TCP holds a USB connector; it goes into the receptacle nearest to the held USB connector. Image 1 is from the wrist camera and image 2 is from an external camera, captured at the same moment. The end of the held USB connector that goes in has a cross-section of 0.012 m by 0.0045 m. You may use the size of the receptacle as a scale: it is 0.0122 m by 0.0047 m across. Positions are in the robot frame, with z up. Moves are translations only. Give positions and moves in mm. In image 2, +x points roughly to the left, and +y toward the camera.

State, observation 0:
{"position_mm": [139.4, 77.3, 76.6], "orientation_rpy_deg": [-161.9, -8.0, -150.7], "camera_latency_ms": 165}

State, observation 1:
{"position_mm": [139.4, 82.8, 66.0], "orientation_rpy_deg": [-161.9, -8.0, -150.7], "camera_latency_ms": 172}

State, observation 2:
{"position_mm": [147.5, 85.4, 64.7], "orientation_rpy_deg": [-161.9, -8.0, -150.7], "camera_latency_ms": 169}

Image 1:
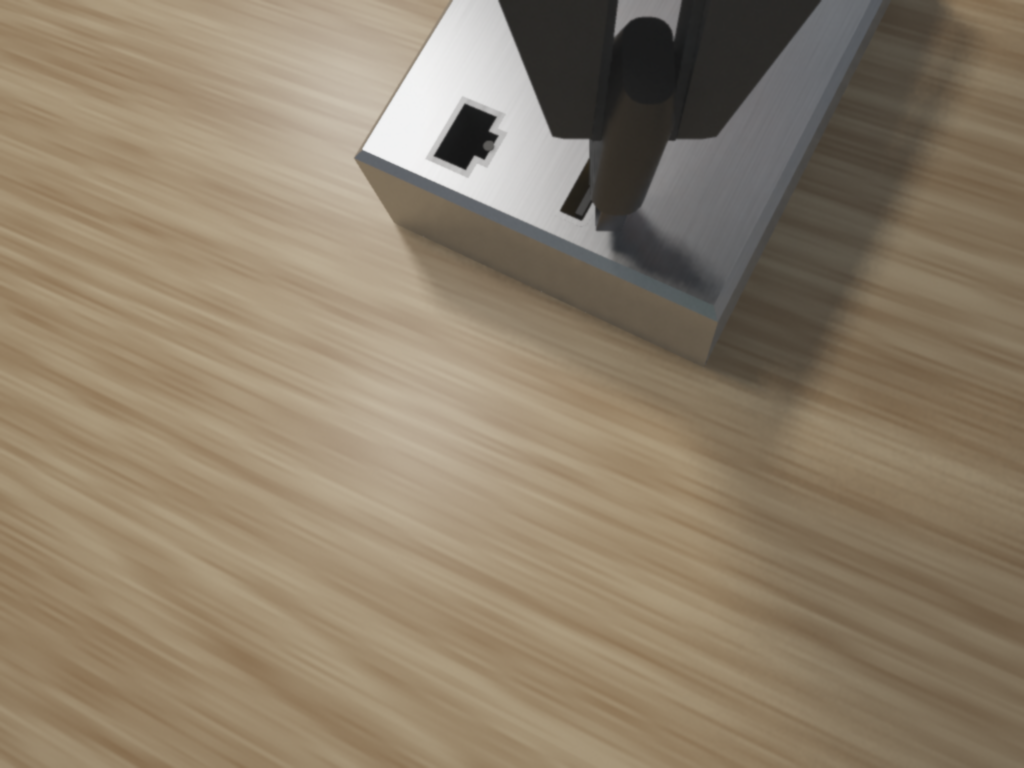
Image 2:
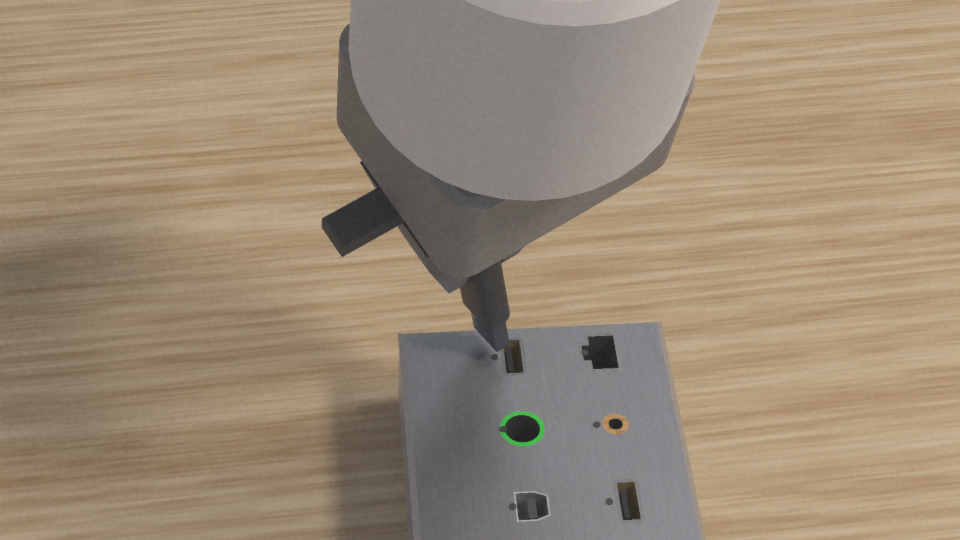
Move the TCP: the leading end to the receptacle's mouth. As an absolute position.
[141.6, 88.1, 58.9]

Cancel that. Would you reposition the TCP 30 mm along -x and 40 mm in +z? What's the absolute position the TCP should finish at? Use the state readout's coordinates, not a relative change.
[117.5, 85.4, 104.7]

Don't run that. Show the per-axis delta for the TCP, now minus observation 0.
[8.1, 8.1, -11.9]
